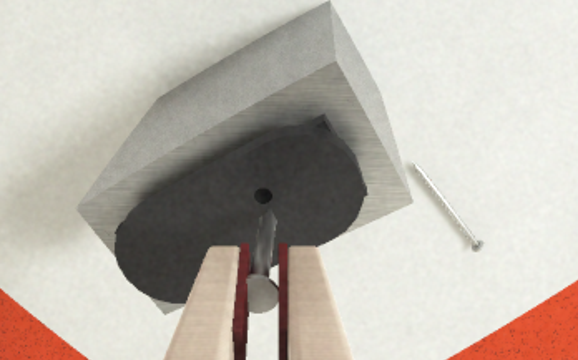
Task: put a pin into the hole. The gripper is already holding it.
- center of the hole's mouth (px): (263, 195)
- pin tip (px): (269, 208)
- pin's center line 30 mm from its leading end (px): (256, 294)
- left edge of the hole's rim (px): (254, 194)
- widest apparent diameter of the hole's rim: 18 px
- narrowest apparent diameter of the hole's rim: 16 px
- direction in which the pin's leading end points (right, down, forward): [0.03, -0.54, 0.84]
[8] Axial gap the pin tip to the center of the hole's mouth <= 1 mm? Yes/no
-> yes
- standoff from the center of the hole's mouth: 0.000 m
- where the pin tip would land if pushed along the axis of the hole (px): (270, 208)
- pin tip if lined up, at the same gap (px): (263, 196)
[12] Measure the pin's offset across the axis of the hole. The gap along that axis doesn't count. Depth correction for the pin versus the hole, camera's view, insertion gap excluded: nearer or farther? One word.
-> nearer
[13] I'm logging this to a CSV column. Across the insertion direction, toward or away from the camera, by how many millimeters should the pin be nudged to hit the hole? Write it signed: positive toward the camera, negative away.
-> 3
